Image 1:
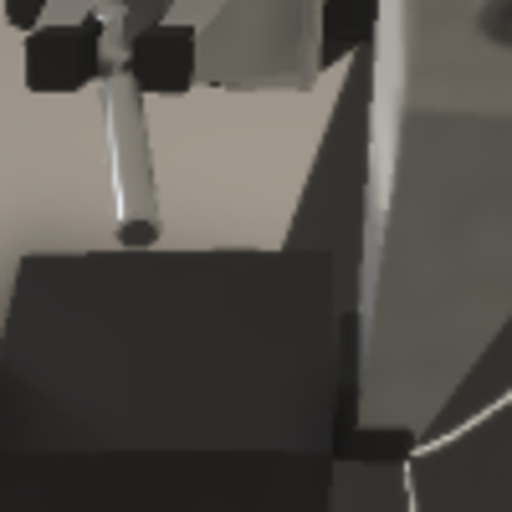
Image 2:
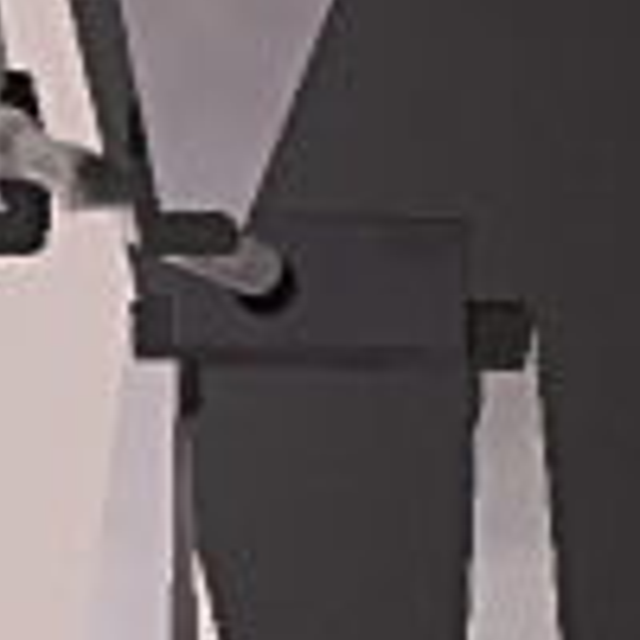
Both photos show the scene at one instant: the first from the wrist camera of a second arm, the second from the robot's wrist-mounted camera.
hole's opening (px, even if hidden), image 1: (125, 295)
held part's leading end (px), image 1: (137, 234)
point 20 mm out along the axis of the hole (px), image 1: (142, 190)
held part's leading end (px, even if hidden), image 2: (256, 269)
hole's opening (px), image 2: (265, 285)
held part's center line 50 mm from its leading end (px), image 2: (70, 178)
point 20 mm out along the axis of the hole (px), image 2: (244, 261)
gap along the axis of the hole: 11 mm
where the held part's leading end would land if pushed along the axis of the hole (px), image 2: (267, 282)
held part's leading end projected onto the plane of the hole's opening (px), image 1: (127, 297)
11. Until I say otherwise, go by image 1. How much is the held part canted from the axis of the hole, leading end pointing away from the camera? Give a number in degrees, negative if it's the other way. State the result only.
-3
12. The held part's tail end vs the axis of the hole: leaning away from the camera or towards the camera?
away
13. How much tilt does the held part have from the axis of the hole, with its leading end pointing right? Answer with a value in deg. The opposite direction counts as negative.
10
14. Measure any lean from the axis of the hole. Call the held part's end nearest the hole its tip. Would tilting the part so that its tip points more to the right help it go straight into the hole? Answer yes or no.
no
